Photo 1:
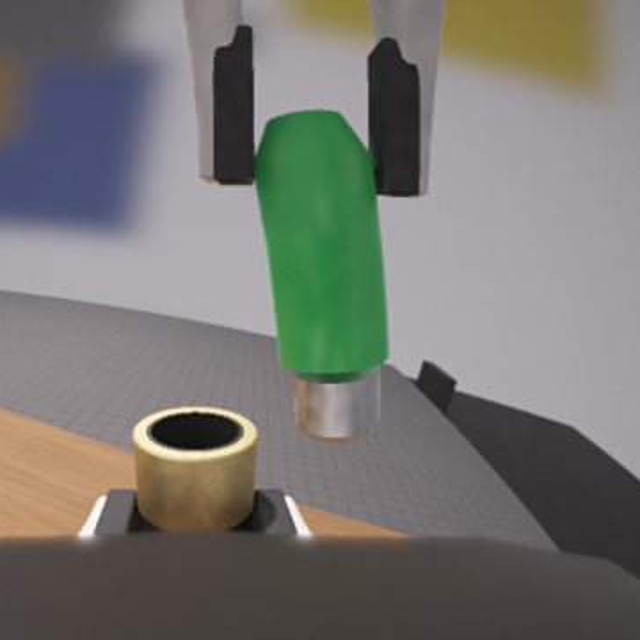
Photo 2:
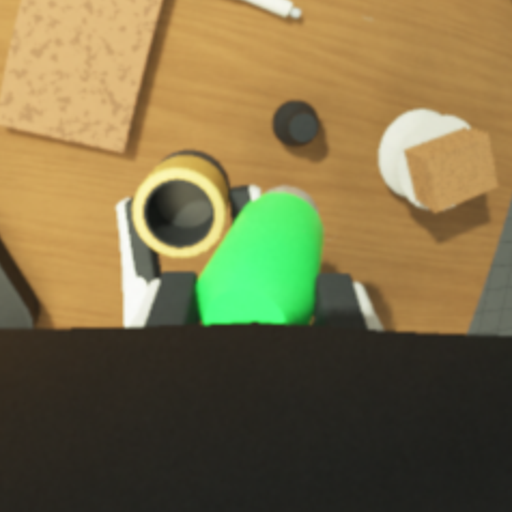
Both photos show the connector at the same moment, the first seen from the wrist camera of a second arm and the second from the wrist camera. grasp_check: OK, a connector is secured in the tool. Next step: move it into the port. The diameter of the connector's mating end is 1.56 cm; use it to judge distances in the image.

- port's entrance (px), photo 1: (195, 429)
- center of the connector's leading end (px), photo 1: (338, 429)
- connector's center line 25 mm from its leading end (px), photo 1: (328, 291)
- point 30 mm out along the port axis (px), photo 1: (194, 261)
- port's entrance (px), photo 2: (178, 214)
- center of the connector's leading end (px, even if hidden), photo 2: (287, 215)
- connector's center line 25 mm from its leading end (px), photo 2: (272, 254)
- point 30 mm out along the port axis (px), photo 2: (156, 261)
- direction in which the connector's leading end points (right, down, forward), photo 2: [0.17, -0.30, 0.94]
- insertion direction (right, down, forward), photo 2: [0.01, -0.30, 0.95]
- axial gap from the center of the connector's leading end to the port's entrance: 1.0 mm
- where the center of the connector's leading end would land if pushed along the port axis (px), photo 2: (286, 214)
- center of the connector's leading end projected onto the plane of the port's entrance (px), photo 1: (337, 435)
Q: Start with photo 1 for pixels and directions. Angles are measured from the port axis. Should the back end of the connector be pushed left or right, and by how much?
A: Right, 9°
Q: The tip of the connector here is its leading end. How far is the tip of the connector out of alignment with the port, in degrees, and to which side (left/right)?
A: 9 degrees, right
